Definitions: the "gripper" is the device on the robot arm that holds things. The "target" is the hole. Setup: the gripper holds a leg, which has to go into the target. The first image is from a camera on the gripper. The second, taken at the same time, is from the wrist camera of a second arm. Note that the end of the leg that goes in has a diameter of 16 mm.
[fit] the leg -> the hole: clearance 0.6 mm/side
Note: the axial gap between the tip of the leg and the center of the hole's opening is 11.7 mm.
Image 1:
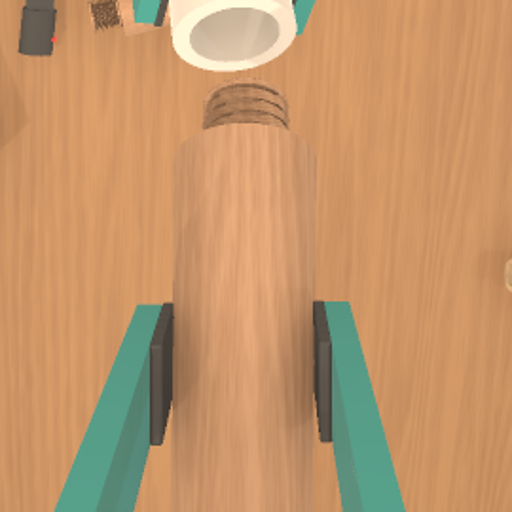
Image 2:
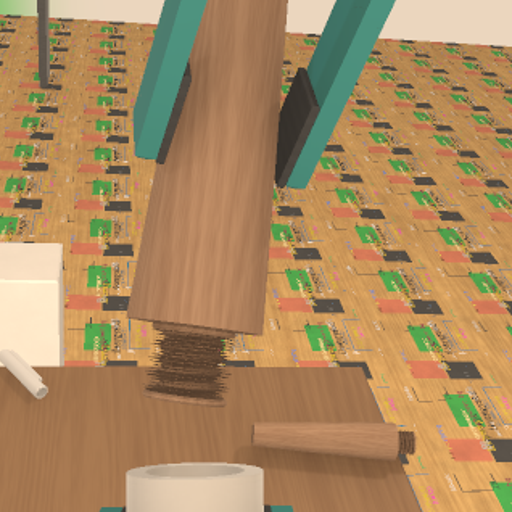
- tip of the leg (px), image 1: x=246, y=101
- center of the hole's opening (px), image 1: x=235, y=35
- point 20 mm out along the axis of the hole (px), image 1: x=248, y=126
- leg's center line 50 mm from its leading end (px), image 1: x=243, y=371
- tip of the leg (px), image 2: x=184, y=401
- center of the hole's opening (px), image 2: x=195, y=470
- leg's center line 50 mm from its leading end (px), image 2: x=220, y=132
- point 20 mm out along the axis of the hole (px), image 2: x=194, y=354
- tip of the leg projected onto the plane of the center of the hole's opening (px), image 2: x=184, y=467
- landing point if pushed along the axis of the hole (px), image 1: x=238, y=50
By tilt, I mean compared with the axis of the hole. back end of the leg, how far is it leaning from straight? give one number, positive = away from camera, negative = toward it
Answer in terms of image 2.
-2°
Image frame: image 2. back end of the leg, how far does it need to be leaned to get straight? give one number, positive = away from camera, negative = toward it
+2°
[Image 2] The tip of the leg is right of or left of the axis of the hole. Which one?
left
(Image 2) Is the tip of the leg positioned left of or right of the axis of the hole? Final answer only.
left
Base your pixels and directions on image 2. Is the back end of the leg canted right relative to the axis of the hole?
yes
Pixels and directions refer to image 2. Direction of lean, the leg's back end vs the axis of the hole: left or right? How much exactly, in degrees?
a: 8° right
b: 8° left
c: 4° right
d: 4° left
a
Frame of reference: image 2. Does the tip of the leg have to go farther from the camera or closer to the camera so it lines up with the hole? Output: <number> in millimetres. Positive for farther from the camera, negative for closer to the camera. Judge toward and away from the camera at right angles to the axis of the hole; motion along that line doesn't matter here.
-5
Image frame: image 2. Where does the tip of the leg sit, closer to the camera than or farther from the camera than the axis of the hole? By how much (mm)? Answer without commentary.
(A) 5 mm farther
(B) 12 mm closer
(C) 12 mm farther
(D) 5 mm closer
A
